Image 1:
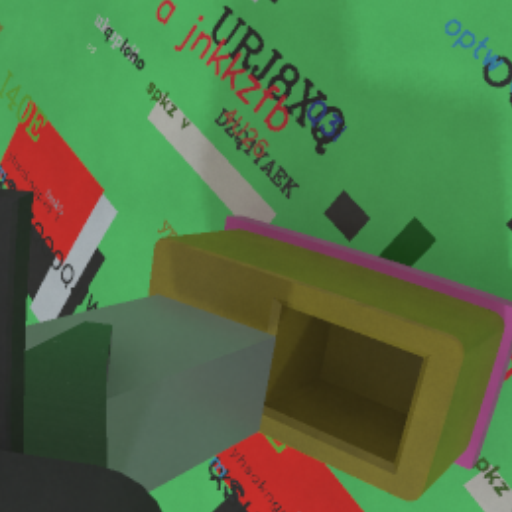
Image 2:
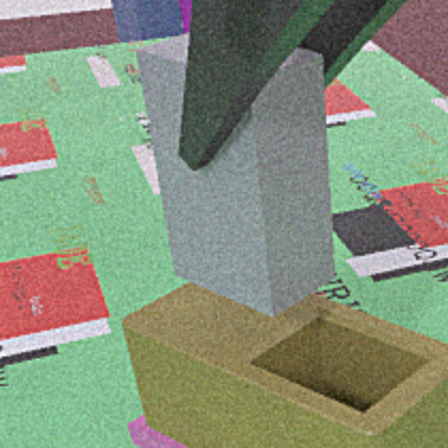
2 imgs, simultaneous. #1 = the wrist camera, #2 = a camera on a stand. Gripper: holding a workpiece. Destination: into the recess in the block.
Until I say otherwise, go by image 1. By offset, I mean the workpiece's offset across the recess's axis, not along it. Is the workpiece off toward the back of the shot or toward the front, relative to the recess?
Toward the back
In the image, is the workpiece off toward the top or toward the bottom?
Top
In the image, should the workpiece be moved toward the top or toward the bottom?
Bottom
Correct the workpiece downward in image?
Yes
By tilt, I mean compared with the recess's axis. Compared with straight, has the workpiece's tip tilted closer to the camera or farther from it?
Farther from the camera.
